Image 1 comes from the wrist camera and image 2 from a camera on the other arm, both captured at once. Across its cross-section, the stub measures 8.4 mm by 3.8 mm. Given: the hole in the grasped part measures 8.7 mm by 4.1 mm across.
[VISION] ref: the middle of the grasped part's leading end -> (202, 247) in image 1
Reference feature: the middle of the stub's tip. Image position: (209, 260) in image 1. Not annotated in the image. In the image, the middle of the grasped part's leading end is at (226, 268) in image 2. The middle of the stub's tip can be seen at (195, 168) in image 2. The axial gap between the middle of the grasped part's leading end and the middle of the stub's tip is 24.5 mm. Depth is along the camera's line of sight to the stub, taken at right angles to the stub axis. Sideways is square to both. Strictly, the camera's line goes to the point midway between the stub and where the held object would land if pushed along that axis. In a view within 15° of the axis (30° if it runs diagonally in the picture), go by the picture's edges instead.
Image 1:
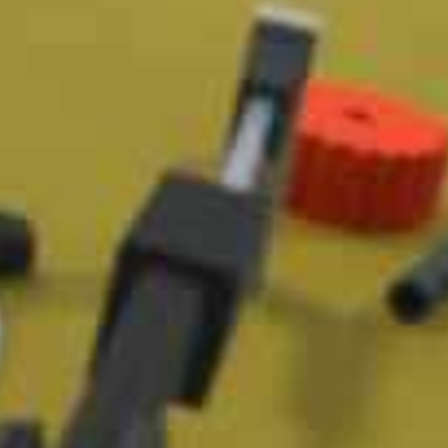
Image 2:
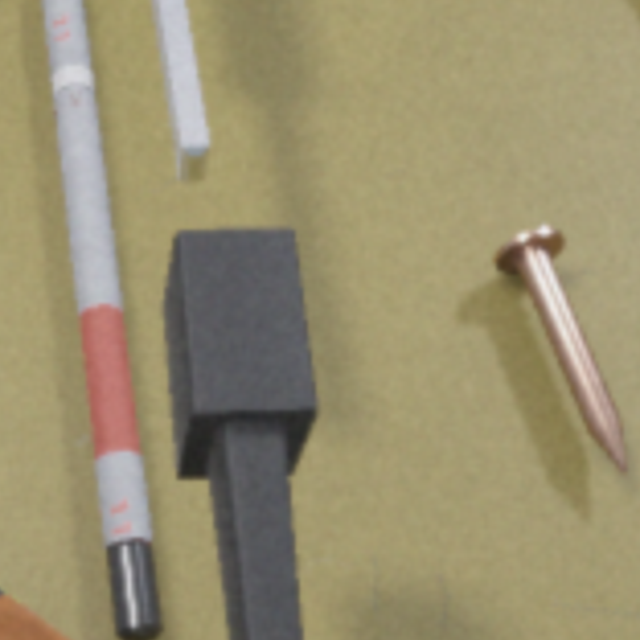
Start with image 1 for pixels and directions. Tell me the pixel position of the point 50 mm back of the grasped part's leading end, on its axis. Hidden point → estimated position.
(109, 432)
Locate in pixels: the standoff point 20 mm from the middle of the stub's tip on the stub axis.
(189, 317)
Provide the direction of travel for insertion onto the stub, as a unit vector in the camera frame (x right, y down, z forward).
[0.00, -0.38, 0.93]
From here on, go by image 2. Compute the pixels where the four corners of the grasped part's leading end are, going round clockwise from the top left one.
(174, 228), (296, 226), (272, 305), (161, 307)
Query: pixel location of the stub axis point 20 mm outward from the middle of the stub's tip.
(214, 289)
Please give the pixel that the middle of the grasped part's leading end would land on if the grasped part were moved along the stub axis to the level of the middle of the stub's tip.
(199, 113)
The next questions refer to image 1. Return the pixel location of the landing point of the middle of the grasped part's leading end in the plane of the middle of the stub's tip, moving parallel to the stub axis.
(225, 183)
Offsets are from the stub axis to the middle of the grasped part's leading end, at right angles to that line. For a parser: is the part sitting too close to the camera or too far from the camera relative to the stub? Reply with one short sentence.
It is too close to the camera.
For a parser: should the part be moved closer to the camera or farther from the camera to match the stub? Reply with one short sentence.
It should be moved farther from the camera.
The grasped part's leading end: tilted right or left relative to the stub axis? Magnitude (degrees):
right, 3°
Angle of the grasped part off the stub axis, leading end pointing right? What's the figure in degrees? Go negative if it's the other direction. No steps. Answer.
+3
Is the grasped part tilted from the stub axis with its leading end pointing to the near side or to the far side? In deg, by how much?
near side, 1°
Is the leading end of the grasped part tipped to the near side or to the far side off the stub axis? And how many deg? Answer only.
near side, 1°
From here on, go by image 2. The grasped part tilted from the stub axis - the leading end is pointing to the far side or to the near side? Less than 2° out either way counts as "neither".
neither
